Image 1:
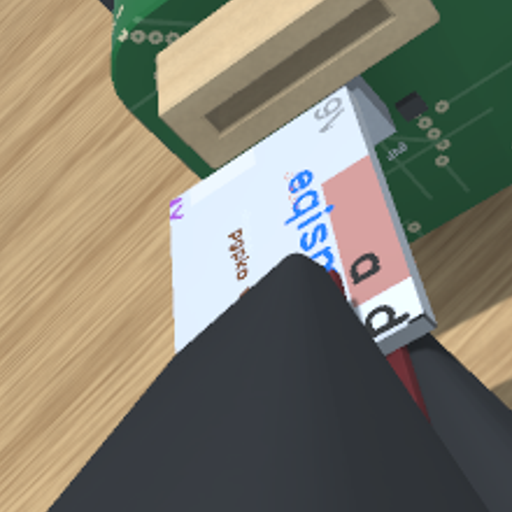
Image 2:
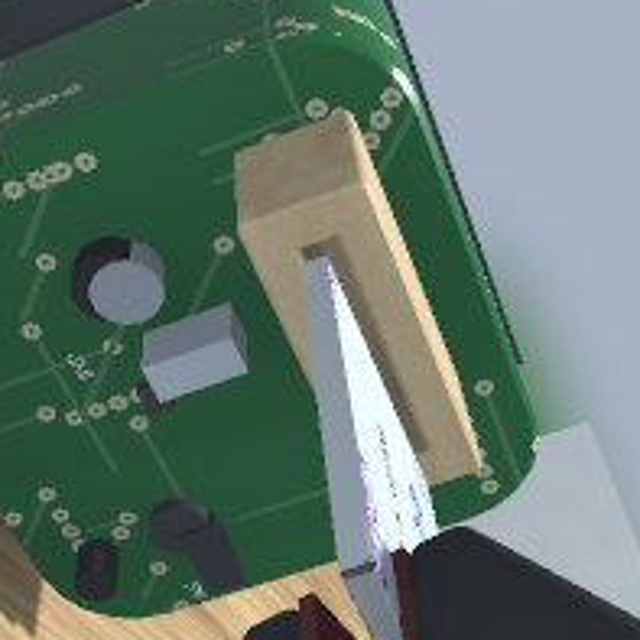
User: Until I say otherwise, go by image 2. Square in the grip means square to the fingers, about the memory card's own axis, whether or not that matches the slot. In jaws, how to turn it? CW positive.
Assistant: -12°
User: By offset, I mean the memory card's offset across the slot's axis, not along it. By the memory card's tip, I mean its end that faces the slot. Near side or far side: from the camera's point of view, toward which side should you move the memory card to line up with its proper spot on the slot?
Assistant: Far side
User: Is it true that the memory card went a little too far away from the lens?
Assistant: No
